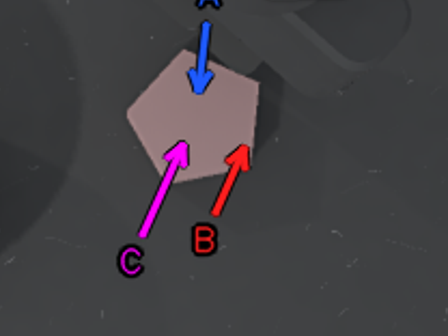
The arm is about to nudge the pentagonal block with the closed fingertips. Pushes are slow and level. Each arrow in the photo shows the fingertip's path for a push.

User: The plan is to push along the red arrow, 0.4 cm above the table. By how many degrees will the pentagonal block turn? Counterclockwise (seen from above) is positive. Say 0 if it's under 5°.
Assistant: 36

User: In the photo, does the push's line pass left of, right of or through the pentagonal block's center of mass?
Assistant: Right of it

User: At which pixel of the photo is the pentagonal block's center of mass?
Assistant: (195, 120)

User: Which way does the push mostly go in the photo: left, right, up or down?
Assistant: up

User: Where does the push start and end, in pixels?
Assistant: From (215, 213) to (244, 148)
